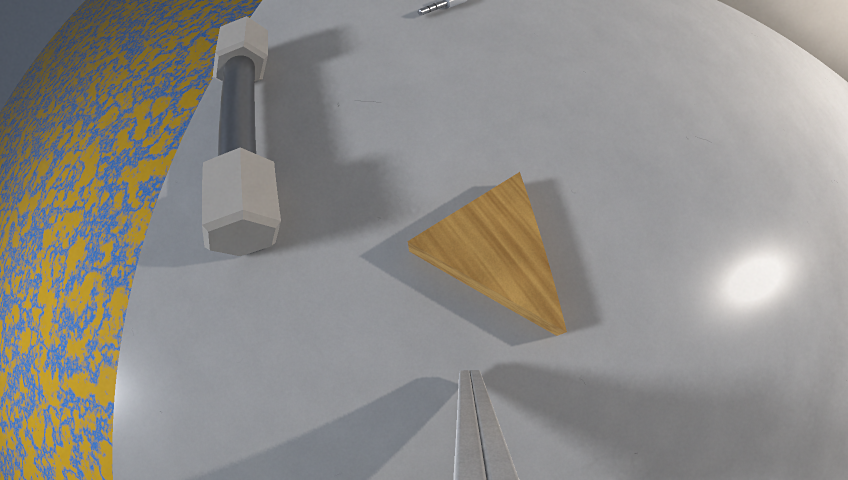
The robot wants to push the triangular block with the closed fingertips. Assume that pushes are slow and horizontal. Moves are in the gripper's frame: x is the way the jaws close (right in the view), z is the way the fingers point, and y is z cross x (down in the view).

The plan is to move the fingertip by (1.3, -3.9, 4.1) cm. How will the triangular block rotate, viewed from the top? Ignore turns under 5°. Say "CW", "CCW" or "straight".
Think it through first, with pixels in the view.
The push goes from (468, 375) to (491, 257).
In the view, it goes mostly up.
The center of mass is at (497, 249).
The push's line passes through the center of mass.
Pushing up, through the center of mass, slides it with almost no turn.
Answer: straight

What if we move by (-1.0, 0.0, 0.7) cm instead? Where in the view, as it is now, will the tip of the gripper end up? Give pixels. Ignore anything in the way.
(446, 366)

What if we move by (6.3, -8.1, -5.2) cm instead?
(728, 272)
